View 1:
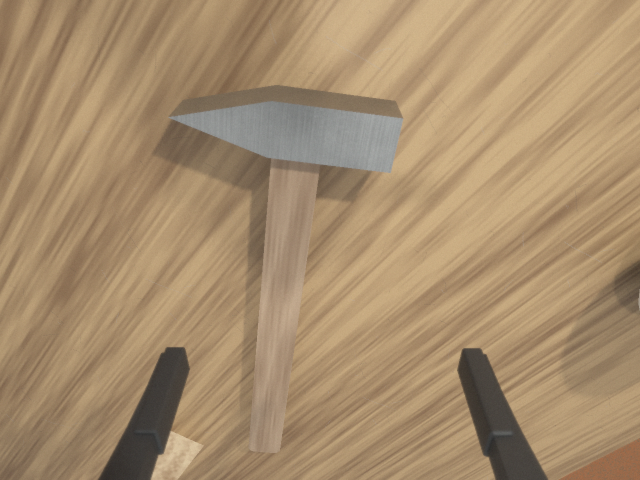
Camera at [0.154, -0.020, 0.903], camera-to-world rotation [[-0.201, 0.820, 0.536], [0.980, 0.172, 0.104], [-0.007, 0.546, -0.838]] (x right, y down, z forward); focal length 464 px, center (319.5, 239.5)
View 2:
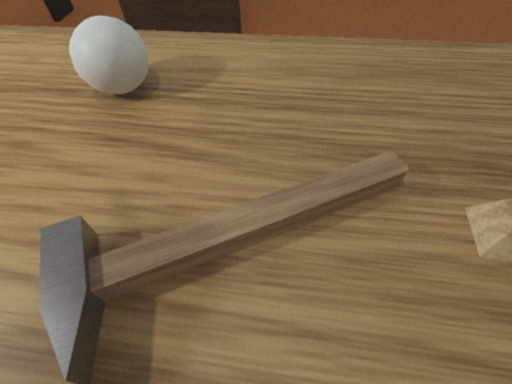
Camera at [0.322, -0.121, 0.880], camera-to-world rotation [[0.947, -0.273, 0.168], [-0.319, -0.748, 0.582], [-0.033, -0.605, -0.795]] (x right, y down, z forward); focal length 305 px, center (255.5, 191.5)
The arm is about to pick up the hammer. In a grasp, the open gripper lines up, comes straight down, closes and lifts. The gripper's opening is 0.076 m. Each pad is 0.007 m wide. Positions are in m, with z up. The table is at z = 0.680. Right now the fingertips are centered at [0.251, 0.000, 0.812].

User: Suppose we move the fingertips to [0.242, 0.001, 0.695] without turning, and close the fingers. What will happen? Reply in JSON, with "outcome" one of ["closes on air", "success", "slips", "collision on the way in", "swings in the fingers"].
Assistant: {"outcome": "success"}

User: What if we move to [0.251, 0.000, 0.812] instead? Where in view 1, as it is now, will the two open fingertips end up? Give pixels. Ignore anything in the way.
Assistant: [188, 356] and [459, 357]
